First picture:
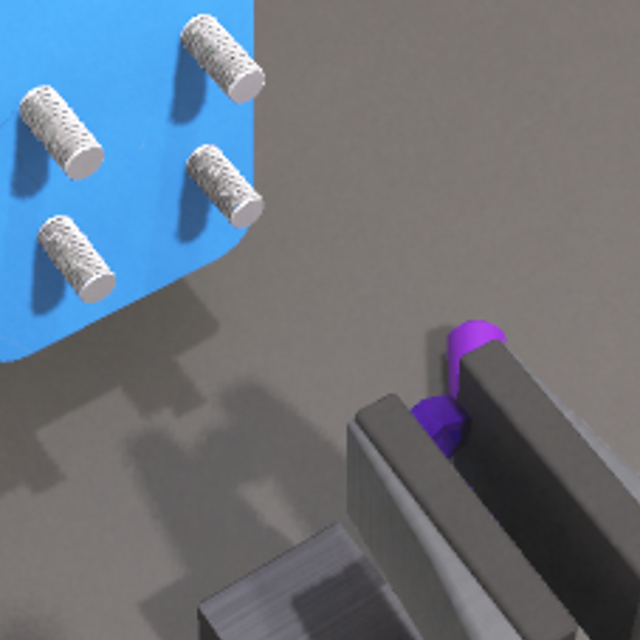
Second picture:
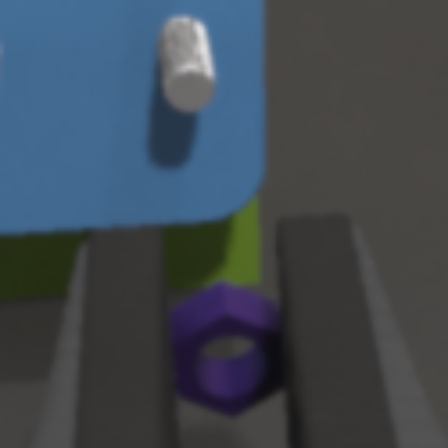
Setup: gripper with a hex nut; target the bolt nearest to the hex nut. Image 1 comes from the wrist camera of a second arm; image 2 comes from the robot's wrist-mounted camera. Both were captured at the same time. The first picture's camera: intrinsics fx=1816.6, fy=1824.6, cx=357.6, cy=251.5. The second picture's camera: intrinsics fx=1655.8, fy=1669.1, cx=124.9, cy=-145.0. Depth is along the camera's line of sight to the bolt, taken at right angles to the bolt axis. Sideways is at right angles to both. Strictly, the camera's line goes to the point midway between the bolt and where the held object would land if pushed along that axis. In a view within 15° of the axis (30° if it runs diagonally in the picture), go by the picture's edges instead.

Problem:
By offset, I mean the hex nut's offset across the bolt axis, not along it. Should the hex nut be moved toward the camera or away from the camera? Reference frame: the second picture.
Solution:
toward the camera
